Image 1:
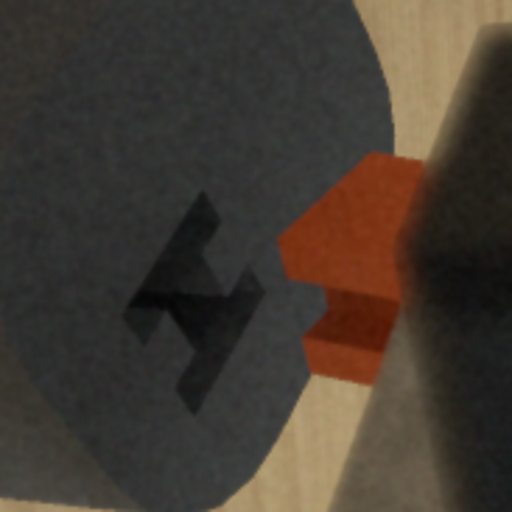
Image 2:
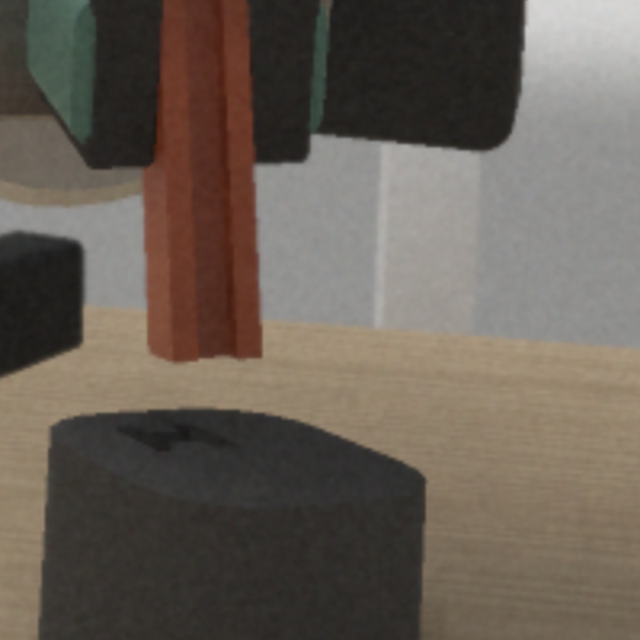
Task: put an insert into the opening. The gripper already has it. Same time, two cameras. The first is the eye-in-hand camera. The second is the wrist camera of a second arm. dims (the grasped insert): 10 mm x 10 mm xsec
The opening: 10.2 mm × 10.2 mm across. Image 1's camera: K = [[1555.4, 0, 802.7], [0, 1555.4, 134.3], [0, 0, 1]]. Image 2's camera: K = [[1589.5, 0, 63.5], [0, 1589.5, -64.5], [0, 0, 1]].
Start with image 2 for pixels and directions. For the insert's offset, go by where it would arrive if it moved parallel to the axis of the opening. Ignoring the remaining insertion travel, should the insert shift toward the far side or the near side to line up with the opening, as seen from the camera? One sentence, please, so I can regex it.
It should shift toward the far side.

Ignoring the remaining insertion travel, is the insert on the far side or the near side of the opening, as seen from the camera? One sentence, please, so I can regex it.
It is on the near side.

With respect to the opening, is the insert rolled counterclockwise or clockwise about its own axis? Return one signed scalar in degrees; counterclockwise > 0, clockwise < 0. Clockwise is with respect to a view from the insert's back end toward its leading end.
-15

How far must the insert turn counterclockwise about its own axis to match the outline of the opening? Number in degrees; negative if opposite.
15

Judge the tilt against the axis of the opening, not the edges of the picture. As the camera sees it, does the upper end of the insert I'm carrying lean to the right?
No

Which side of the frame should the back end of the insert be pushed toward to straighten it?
Right

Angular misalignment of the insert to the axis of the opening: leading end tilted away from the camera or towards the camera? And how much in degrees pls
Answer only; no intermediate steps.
towards, 4 degrees

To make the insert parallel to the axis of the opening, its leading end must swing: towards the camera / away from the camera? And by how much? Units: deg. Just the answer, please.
away, 4 degrees
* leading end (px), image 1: (341, 261)
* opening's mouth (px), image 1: (198, 303)
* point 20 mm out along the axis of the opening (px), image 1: (488, 324)
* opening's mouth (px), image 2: (175, 436)
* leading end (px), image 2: (204, 355)
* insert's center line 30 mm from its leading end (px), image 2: (193, 80)
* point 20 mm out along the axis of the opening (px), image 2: (184, 253)
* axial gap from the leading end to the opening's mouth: 9.4 mm
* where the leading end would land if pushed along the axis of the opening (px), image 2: (200, 442)
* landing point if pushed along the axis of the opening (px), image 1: (210, 252)

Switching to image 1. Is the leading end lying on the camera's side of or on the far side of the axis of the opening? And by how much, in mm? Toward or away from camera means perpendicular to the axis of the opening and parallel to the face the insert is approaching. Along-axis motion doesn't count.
far side, 0.7 mm

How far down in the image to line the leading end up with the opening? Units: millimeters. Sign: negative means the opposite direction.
3.2

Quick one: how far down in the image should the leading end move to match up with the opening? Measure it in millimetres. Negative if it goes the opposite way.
3.2
